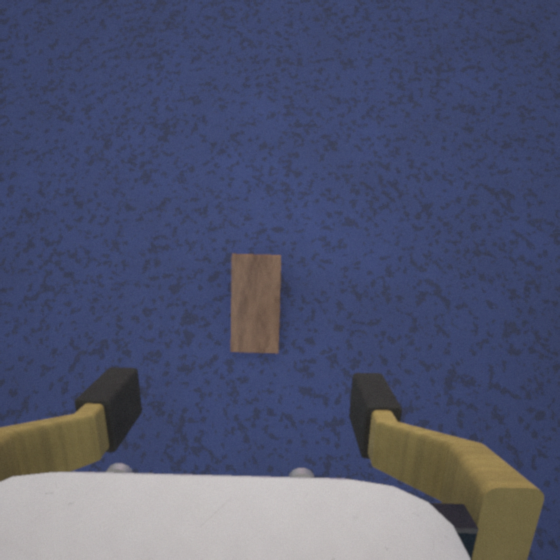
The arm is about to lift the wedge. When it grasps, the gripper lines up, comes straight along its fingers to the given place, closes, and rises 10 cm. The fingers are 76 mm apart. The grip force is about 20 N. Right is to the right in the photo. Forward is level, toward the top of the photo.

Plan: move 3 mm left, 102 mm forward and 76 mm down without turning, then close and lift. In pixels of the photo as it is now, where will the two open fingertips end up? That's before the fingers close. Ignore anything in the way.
(202, 226) and (312, 228)

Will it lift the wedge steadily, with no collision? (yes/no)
no

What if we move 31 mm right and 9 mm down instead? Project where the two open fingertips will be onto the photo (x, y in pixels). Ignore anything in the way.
(230, 389) and (424, 393)

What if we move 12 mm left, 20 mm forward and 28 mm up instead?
(65, 325) and (325, 330)

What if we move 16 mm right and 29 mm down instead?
(204, 386) and (372, 390)

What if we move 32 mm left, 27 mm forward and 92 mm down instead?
(158, 338) and (271, 341)
